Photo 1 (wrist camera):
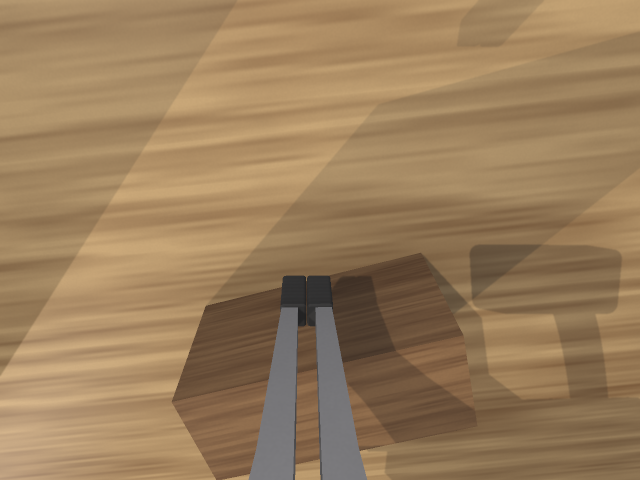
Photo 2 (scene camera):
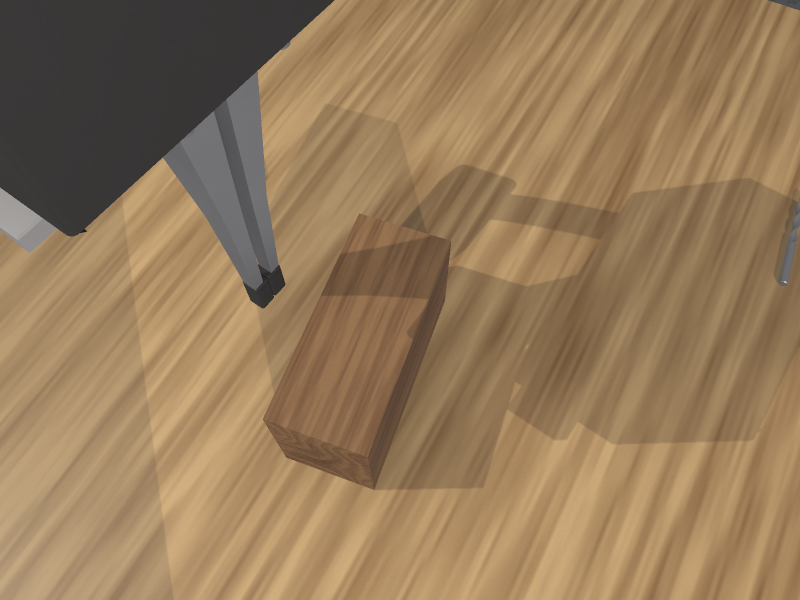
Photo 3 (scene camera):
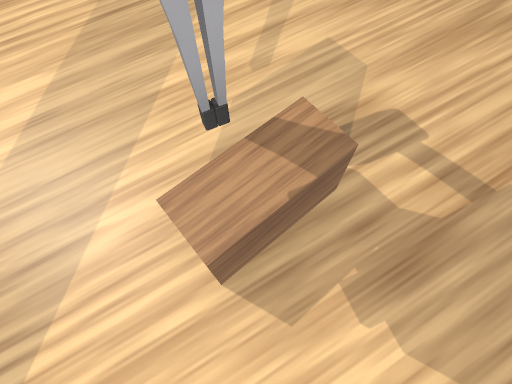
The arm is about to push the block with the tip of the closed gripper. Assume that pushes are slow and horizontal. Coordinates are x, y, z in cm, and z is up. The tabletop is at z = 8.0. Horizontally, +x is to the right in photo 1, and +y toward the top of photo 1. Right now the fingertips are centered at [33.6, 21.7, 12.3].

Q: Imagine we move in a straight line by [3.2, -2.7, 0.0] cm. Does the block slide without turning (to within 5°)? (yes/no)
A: no

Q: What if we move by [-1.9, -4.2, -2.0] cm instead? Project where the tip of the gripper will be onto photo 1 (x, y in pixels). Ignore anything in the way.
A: [259, 352]
